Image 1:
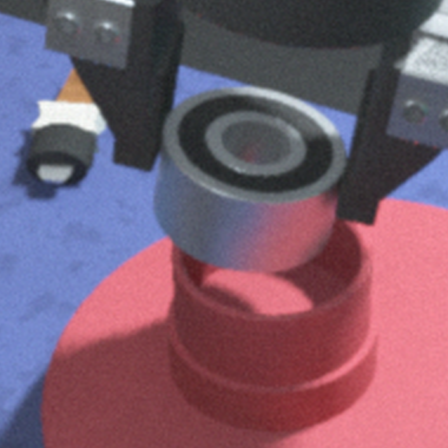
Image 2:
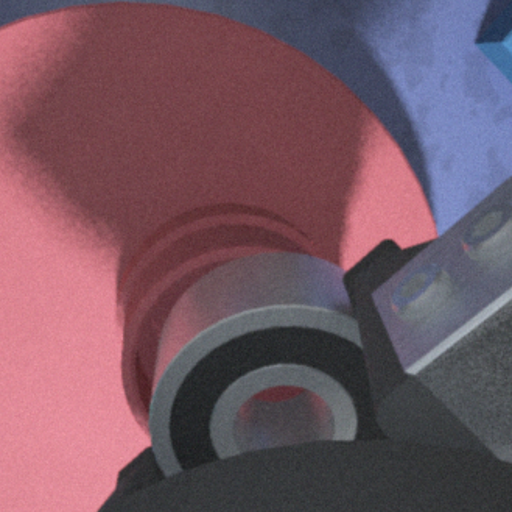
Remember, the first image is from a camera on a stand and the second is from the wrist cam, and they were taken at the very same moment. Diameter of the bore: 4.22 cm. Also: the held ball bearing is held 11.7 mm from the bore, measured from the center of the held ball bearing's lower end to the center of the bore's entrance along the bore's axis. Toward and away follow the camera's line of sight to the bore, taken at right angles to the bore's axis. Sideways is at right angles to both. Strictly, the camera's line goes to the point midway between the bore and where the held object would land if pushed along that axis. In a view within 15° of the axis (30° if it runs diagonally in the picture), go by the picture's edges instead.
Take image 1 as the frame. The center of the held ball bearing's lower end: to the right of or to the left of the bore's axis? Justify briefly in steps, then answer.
Leading end at x=243, y=212, bore at x=272, y=250
Gap along the axis ≈ 11.7 mm
Pushed straight in, it lands at x=244, y=250
Its miss has a component of 28.5 px to the left
Scale that way ≈ 4.26 px/mm
Offset = 28.5 / 4.26 = 6.7 mm
=> Left

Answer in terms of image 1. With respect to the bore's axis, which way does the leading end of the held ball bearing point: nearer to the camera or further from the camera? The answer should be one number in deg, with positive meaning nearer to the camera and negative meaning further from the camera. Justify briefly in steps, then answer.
Leading end at x=243, y=212
20 mm back along its center line: x=255, y=145
If it were straight, that would be at x=241, y=144
The difference has a component of 0.2 px further from the camera
At about 2.77 px/mm, that's 0.2 / 2.77 = 0.1 mm
Its rear end leans asin(0.1 / 20) = 0° that way
=> 0

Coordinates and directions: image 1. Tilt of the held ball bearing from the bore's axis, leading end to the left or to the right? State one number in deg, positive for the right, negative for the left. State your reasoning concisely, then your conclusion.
Leading end at x=243, y=212
20 mm back along its center line: x=255, y=145
If it were straight, that would be at x=241, y=144
The difference has a component of 14.3 px to the right
At about 4.48 px/mm, that's 14.3 / 4.48 = 3.2 mm
Its rear end leans asin(3.2 / 20) = 9° that way, so its leading end points to the left
=> -9
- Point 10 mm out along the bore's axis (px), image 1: x=272, y=218
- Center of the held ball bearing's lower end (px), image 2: x=274, y=364
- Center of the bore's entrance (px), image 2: x=244, y=369
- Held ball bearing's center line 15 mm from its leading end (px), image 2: x=280, y=409
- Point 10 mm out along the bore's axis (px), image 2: x=251, y=389
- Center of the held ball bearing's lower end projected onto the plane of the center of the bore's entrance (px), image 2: x=265, y=342

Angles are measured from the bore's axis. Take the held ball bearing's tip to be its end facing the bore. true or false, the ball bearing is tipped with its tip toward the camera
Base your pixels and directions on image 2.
true
